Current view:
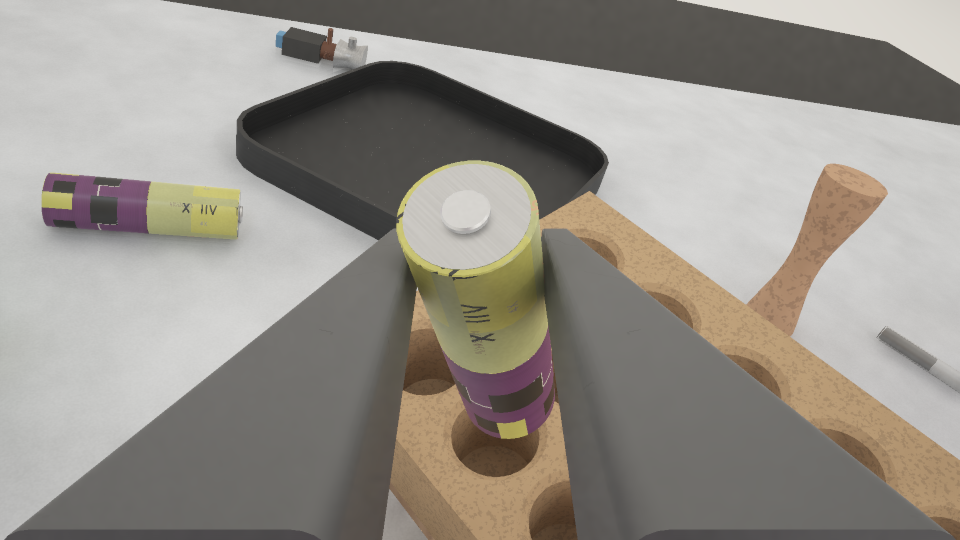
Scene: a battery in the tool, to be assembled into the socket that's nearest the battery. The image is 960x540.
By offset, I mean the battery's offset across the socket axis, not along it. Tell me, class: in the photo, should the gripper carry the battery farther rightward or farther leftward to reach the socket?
It should carry it farther leftward.
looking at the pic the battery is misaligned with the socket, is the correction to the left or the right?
to the left
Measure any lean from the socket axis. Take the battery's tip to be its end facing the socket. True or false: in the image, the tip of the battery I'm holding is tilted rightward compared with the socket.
True
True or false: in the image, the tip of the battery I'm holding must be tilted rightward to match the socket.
False
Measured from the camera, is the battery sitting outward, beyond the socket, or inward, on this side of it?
Inward
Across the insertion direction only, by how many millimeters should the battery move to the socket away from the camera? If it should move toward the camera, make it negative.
+7 mm
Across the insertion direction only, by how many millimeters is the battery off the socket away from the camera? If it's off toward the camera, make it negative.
-7 mm
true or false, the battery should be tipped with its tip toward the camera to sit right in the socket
true
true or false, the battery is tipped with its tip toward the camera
false
